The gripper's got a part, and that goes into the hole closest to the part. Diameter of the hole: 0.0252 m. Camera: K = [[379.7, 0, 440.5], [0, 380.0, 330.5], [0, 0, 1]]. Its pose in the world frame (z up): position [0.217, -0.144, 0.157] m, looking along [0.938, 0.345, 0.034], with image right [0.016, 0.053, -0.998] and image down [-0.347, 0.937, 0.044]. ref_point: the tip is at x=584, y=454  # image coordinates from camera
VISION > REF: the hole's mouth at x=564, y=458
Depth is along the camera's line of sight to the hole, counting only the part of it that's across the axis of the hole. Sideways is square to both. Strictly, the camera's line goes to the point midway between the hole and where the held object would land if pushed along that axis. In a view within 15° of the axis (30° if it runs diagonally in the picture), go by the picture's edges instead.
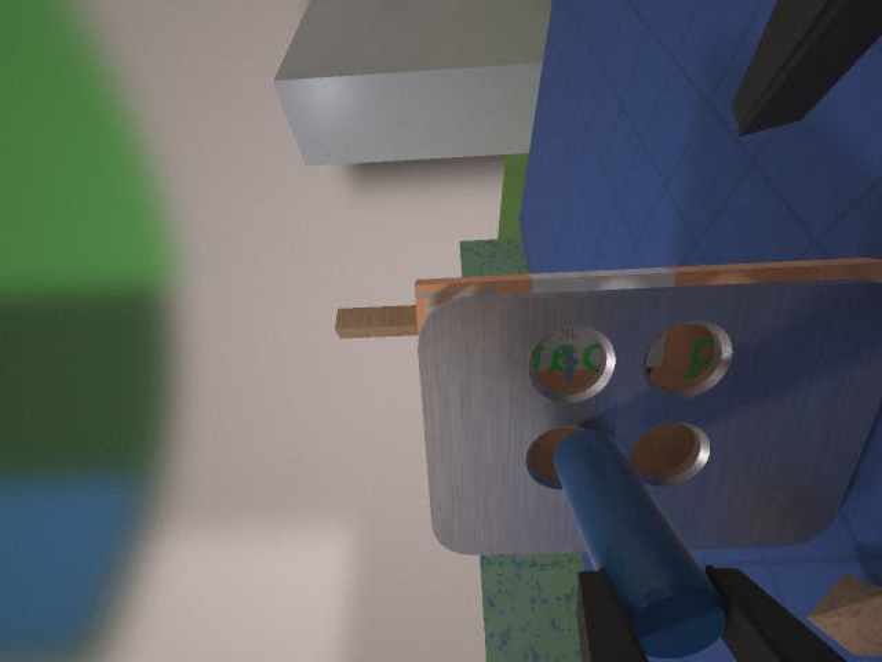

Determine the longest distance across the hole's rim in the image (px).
68

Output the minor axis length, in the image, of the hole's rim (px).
54

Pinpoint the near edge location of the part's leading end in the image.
x=574, y=433

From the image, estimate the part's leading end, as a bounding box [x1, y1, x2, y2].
[556, 430, 614, 477]

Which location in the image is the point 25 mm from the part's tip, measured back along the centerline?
x=612, y=507

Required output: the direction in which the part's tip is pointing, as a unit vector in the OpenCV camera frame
[0.02, -0.34, 0.94]

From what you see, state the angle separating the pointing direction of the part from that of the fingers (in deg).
5

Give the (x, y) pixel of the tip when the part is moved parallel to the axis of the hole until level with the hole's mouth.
x=583, y=451

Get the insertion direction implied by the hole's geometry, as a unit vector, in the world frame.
[1.00, 0.00, 0.00]

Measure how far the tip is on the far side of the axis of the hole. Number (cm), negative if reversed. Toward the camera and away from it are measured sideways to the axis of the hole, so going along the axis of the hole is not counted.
0.0

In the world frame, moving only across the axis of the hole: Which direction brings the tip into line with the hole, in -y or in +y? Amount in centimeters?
0.3 cm +y

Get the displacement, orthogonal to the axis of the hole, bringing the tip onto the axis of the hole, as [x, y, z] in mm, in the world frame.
[0.0, 3.2, 6.6]

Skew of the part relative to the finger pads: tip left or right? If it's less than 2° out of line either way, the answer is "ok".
ok
